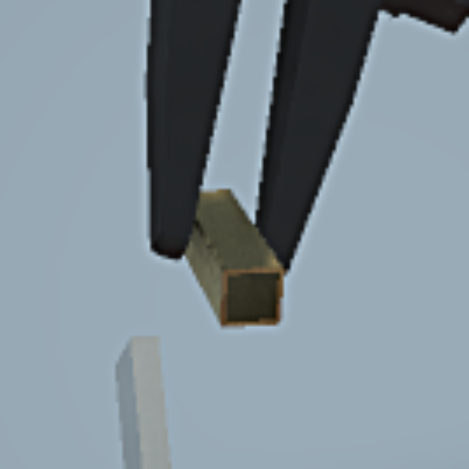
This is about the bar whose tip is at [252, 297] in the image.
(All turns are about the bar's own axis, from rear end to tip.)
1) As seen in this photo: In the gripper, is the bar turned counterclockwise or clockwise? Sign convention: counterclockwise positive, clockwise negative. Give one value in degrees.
18
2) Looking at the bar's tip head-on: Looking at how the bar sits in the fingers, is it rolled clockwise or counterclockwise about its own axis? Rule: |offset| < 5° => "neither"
counterclockwise
